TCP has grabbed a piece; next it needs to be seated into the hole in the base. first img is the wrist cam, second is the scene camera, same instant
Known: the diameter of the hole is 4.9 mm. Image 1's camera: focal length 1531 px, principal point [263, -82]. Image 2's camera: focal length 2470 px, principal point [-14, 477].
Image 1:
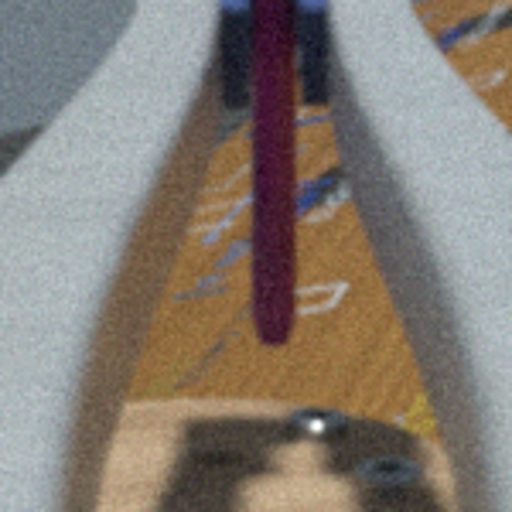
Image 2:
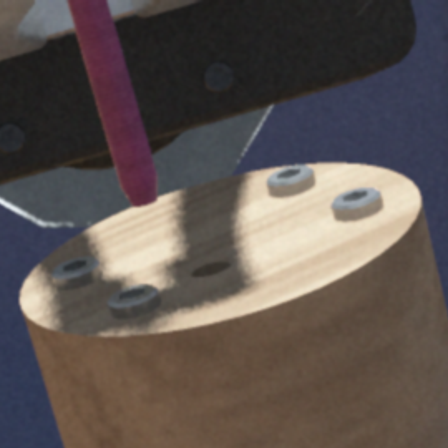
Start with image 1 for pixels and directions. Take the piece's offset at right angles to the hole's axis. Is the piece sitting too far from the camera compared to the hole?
Yes

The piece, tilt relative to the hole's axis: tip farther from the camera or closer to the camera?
farther

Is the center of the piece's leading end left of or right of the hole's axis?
right

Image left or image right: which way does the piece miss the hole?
Image right
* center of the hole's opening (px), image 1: [218, 456]
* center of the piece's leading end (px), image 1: [273, 341]
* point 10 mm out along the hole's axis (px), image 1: [217, 351]
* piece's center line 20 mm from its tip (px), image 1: [274, 140]
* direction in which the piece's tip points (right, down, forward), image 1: [0.00, 0.99, 0.11]
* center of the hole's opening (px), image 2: [210, 267]
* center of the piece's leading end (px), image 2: [145, 203]
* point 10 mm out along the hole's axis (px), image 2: [189, 190]
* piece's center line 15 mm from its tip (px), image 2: [110, 80]
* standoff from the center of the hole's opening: 11 mm
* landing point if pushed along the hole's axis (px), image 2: [168, 284]
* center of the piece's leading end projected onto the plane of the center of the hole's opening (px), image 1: [274, 449]

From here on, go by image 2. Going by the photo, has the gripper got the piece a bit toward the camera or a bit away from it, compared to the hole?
A bit toward the camera, 2 mm.
